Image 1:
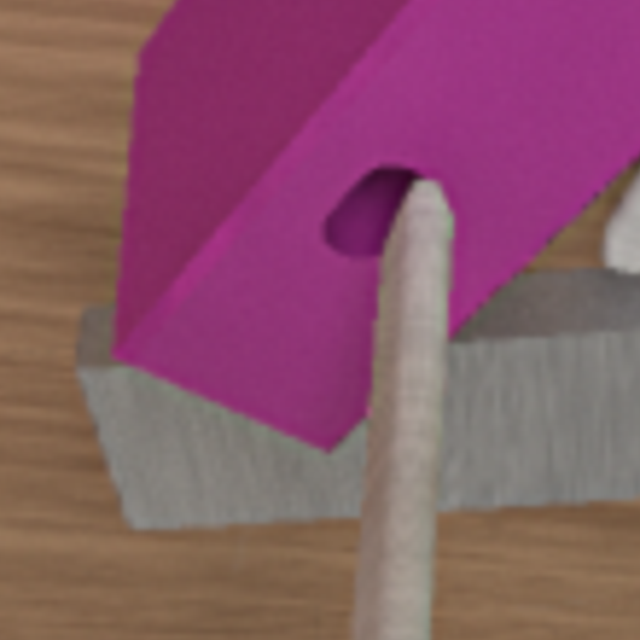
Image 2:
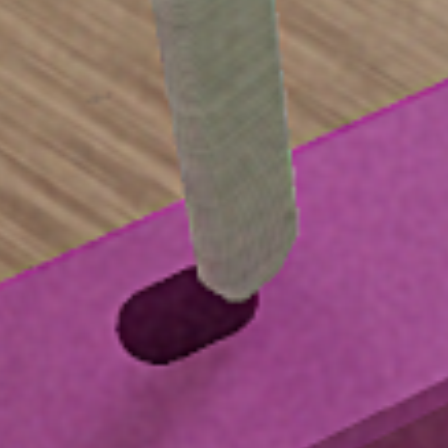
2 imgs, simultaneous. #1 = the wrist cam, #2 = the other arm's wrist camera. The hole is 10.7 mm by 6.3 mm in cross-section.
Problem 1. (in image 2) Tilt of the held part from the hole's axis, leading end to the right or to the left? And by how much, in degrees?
Right, 4.1 degrees

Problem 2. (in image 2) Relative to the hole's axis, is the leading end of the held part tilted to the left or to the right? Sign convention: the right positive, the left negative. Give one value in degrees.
4.1

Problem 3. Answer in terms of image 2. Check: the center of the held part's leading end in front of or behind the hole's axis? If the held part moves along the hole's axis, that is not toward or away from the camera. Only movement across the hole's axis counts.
Behind

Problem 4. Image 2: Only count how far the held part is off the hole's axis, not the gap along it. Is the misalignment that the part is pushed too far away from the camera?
Yes

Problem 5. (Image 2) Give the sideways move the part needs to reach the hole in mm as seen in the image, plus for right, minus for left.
-4.7 mm

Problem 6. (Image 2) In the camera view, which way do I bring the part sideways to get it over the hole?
To the left

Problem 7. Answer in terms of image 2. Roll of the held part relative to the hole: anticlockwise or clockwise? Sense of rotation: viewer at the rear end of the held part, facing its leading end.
Anticlockwise

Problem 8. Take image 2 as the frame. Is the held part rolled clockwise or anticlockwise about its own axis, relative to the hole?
Anticlockwise

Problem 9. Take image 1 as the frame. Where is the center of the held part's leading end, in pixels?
(419, 202)

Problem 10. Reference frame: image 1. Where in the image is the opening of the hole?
(375, 213)

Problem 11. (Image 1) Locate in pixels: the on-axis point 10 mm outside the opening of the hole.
(376, 305)

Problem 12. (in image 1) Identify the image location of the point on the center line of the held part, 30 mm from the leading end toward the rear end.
(398, 511)

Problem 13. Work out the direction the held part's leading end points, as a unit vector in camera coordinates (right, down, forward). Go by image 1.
[0.07, -0.87, 0.48]

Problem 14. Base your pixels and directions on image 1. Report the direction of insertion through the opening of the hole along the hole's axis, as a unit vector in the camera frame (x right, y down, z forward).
[0.00, -0.86, 0.51]

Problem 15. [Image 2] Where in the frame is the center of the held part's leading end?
(251, 275)

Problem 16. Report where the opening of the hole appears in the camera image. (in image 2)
(187, 311)

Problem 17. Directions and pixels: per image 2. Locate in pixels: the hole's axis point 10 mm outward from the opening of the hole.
(185, 242)

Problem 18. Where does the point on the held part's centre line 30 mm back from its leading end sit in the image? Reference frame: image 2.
(219, 39)

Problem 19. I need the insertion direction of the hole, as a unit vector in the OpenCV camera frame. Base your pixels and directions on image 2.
[-0.05, 0.62, 0.78]

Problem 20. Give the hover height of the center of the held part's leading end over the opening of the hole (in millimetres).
2.5 mm

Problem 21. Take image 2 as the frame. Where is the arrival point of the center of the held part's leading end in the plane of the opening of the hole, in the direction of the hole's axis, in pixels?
(251, 292)

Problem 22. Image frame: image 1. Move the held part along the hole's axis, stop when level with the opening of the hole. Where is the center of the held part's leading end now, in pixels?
(419, 180)
